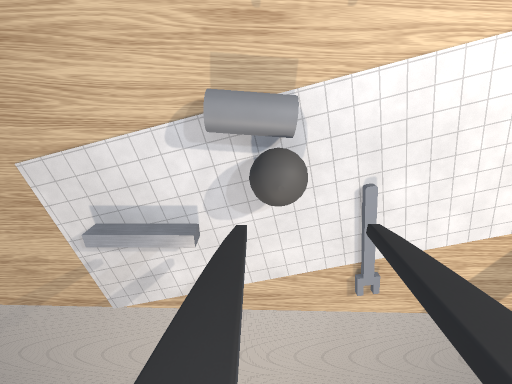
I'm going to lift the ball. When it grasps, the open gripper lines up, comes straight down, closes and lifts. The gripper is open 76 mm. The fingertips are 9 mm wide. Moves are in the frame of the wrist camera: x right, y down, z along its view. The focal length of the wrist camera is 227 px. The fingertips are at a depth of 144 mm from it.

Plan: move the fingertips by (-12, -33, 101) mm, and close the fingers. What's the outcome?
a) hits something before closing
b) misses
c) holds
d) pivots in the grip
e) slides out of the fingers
c
